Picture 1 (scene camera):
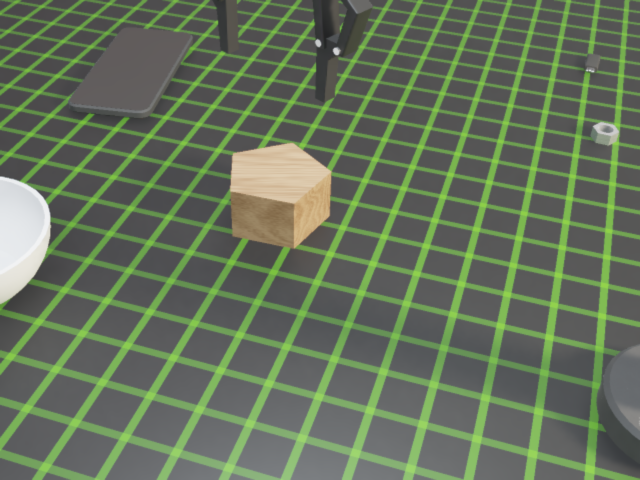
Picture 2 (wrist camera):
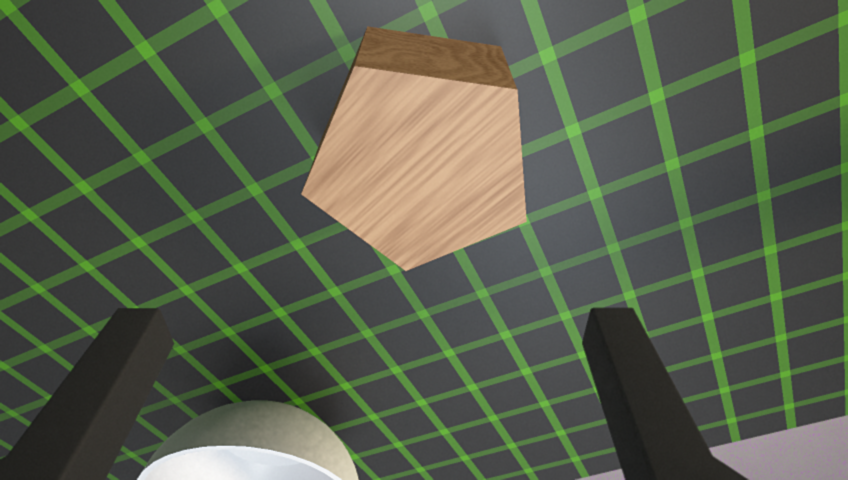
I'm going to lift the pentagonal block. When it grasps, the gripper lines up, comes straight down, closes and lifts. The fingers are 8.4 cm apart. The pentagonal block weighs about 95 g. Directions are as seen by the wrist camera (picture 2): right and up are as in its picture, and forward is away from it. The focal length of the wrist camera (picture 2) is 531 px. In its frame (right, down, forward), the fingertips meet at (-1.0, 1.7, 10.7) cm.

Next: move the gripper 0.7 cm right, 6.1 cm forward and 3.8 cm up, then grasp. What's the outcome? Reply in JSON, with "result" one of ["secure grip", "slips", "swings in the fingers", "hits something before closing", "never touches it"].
{"result": "never touches it"}

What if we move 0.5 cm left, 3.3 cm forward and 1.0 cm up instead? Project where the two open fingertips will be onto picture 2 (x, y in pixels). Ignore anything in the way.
(210, 267) and (529, 267)

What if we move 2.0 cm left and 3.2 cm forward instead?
(149, 306) and (470, 306)

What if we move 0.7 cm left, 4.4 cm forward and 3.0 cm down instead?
(218, 407) and (514, 407)

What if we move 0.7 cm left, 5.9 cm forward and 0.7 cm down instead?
(237, 317) and (506, 317)

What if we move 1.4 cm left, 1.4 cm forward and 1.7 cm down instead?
(136, 393) and (506, 393)

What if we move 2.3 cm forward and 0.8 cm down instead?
(213, 345) and (556, 344)

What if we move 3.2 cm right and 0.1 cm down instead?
(325, 332) and (744, 332)

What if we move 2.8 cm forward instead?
(220, 309) and (552, 308)
